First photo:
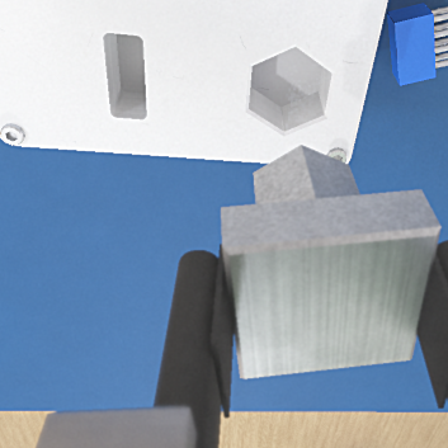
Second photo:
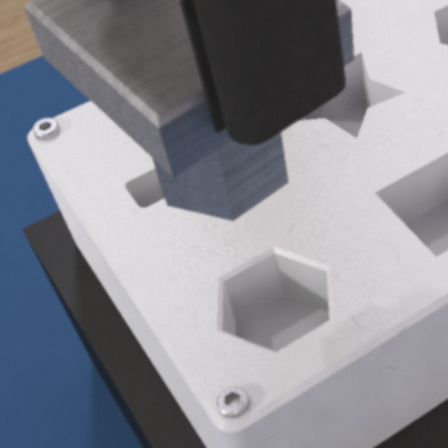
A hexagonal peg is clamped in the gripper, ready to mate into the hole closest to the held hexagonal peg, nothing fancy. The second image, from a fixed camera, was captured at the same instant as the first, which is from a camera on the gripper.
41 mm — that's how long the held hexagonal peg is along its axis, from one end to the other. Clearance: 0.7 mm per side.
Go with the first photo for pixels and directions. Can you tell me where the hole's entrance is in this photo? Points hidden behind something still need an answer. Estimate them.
(289, 92)

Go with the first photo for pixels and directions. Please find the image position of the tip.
(301, 189)

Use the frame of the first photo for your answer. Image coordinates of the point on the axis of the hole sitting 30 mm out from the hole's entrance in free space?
(297, 142)

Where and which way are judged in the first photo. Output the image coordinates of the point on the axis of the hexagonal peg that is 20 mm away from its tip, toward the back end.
(313, 243)

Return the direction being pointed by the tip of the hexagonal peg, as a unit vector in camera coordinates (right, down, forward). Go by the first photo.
[-0.11, -0.65, 0.75]

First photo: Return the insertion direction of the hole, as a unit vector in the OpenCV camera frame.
[-0.06, -0.65, 0.76]

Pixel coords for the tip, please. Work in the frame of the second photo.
(224, 170)

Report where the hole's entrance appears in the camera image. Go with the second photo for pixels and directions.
(275, 297)

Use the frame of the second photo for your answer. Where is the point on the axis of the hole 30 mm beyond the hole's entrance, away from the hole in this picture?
(255, 212)

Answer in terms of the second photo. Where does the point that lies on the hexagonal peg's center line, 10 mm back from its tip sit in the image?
(216, 134)

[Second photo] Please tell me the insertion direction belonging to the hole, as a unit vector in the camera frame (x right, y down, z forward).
[0.04, 0.64, 0.77]

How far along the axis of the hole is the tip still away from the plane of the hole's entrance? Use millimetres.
45.7 mm

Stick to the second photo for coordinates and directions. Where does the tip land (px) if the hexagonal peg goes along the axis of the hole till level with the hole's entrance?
(259, 307)

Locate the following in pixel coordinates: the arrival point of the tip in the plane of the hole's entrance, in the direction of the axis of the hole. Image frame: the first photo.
(288, 105)

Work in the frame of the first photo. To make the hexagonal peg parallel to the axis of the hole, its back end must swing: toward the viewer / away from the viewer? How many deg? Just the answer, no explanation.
Toward, 0.8 degrees

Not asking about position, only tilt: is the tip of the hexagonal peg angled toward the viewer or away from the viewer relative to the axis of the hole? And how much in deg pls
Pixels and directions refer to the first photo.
Toward, 0.8 degrees

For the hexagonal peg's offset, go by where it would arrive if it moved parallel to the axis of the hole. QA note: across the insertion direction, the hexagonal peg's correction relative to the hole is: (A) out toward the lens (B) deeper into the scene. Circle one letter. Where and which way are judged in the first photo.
A

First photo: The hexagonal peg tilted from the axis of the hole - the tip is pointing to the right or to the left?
Left

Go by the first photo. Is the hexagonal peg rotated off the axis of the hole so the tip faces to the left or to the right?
Left

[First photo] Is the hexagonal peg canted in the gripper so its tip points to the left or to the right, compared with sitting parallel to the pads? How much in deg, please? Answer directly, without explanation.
Left, 4.7 degrees

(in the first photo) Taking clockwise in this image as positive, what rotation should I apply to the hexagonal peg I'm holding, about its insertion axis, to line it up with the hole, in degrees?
+8.4°

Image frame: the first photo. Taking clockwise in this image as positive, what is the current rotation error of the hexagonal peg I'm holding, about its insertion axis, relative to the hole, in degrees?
-8.4°

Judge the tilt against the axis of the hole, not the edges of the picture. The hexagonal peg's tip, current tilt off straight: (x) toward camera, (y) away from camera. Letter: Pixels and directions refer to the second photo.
y

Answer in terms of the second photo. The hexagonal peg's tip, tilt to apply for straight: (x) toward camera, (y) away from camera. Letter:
x
